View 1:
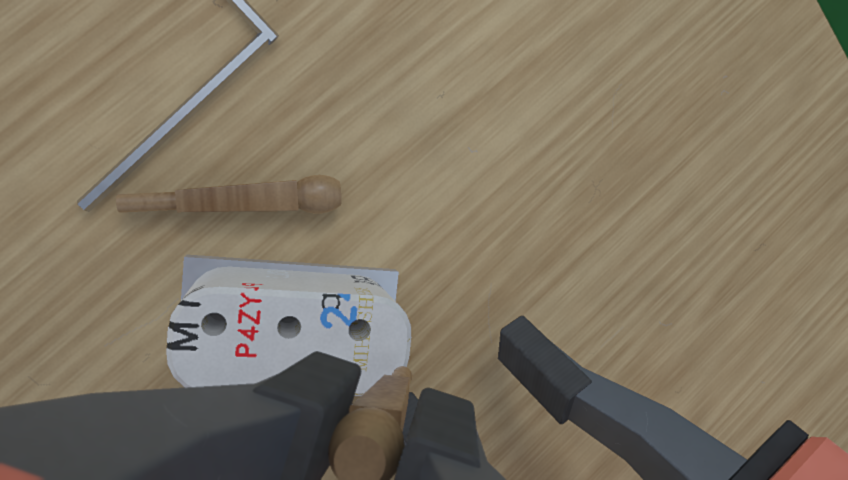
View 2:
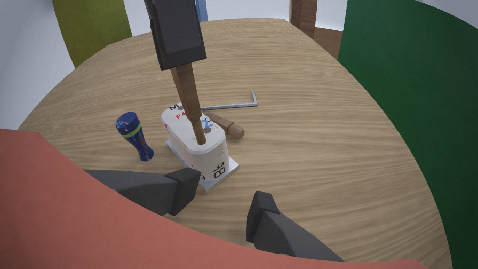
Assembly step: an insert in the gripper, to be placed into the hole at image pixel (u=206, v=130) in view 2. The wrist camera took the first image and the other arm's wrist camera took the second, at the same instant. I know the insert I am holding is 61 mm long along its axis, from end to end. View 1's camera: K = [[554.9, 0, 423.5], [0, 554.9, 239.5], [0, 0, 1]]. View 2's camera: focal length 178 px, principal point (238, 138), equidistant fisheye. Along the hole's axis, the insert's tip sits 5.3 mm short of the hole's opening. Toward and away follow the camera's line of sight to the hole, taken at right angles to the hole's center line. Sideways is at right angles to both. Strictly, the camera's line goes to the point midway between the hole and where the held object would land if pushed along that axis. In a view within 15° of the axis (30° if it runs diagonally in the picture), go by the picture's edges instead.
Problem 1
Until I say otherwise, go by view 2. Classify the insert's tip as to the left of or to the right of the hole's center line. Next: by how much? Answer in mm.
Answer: left, 4.5 mm

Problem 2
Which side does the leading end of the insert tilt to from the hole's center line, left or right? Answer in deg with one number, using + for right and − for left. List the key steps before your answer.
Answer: Leading end at (202, 142)
30 mm back along its center line: (186, 90)
If it were straight, that would be at (189, 97)
The difference has a component of 1.8 px left
At about 2.11 px/mm, that's 1.8 / 2.11 = 0.9 mm
Its rear end leans asin(0.9 / 30) = 2° that way, so its leading end points right
Final answer: +2

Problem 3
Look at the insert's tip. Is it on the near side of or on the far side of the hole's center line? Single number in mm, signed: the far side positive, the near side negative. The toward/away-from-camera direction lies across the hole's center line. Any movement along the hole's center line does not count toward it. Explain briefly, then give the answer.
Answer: View 2: leading end at (202, 142), hole at (206, 130)
View 1: leading end at (402, 376), hole at (359, 330)
Let g be the gap along the axis, d the offset away from view 2's camera, and s the offset to the right in view 2
s ≈ -4.5 mm
In view 2 it looks -6.0 mm out along the axis: 0.74 g + 0.68 d + 0.02 s = -6.0
In view 1 it looks 15.5 mm out along the axis: 0.3 g - 0.8 d - 0.51 s = 15.5
Solving: g = 5.3 mm, d = -14.5 mm
Final answer: -14.5

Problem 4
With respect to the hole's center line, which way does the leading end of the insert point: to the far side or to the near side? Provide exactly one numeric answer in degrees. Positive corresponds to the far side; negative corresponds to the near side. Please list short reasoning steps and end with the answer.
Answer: If it were straight, the insert would be seen about 44° from end-on
It's seen about 64° from end-on
Its rear end leans 64 - 44 = 20° to the far side, so its leading end points to the near side
Final answer: -20
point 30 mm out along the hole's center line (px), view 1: (380, 369)
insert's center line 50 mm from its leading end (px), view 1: (371, 437)
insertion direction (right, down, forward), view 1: [-0.26, -0.11, 0.96]
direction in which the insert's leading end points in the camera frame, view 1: [0.06, 0.04, 1.00]
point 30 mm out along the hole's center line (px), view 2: (197, 89)
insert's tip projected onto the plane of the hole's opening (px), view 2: (204, 148)
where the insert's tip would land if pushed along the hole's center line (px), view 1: (398, 369)

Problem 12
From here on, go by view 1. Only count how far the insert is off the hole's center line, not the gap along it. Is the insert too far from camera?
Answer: Yes
